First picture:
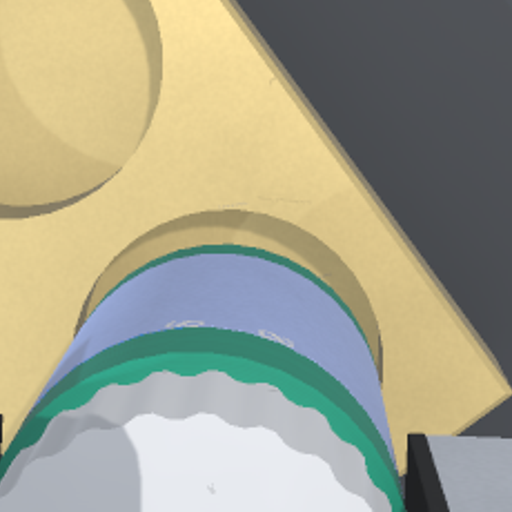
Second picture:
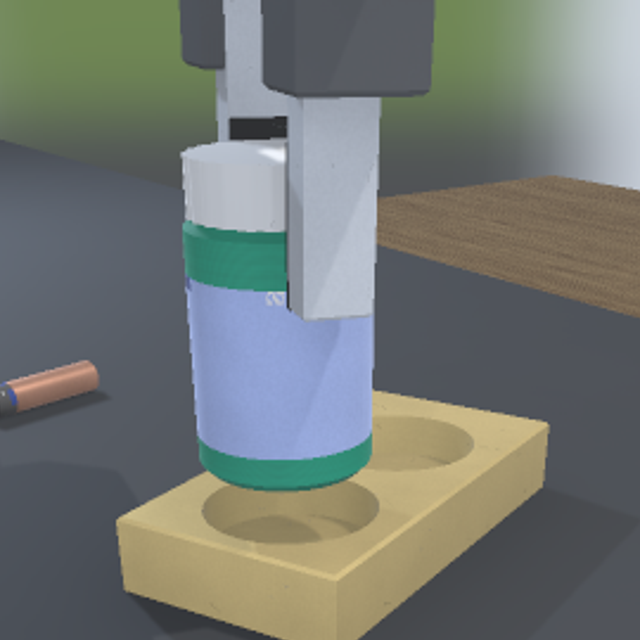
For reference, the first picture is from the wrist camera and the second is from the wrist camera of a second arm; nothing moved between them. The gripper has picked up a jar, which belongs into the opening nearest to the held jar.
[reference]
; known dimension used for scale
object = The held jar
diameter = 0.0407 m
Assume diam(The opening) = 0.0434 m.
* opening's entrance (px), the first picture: (227, 365)
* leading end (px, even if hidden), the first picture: (222, 397)
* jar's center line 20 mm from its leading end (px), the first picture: (213, 450)
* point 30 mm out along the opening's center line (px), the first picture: (213, 438)
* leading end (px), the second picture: (286, 461)
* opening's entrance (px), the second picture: (290, 506)
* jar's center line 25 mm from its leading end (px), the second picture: (282, 356)
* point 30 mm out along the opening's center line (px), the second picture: (287, 384)
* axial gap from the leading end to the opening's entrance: 11.5 mm
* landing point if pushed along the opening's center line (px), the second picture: (287, 507)
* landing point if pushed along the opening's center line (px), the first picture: (227, 372)
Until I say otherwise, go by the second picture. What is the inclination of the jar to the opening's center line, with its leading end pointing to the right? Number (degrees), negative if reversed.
0
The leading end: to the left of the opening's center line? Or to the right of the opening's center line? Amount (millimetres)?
left, 0.8 mm
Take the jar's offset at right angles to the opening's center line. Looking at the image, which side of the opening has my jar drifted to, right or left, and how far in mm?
Left, 0.8 mm
